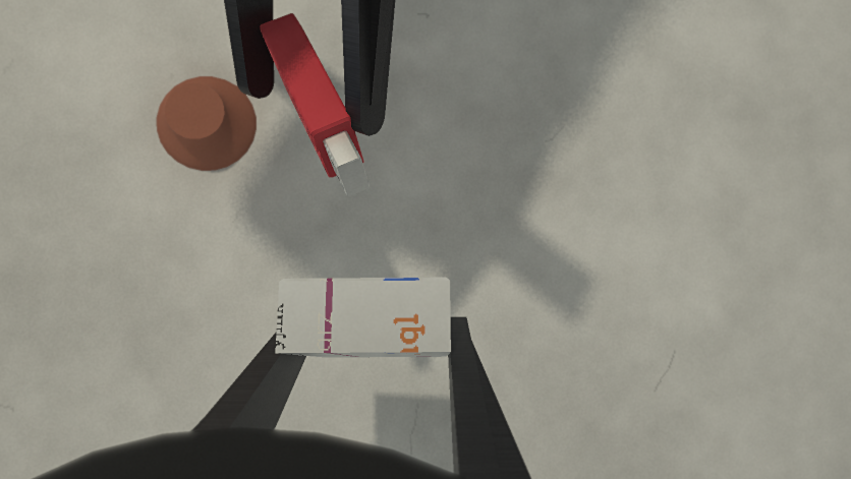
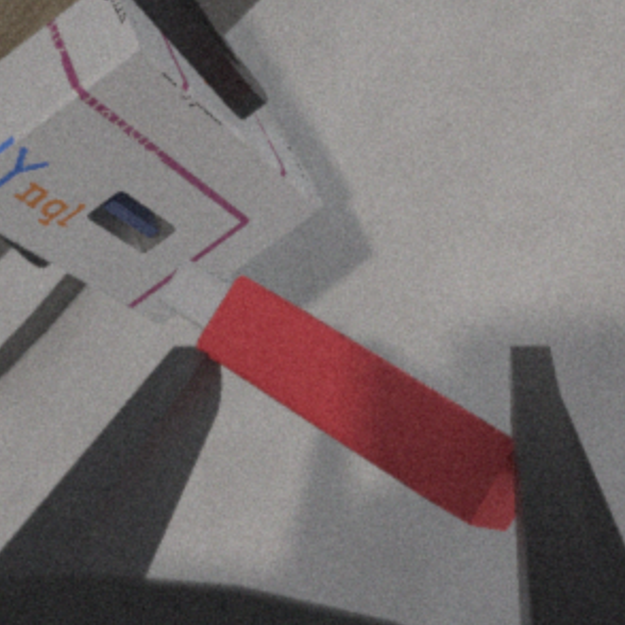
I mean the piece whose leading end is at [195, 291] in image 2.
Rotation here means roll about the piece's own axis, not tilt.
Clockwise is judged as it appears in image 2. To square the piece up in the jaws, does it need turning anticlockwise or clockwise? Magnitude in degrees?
clockwise, 24.0°
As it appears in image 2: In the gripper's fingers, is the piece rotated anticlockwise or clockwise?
anticlockwise
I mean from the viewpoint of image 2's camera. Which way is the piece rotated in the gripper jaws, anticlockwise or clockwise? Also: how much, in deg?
anticlockwise, 24.0°
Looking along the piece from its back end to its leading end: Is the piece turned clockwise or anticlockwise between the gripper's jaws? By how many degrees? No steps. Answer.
anticlockwise, 24.0°
